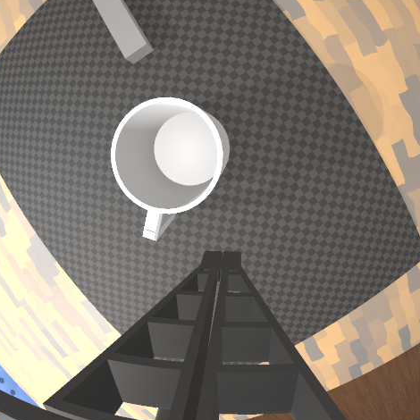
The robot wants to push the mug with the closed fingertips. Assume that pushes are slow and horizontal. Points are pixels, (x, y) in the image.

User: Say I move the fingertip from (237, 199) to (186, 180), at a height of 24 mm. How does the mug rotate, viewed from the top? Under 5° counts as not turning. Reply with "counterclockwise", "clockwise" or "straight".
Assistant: clockwise
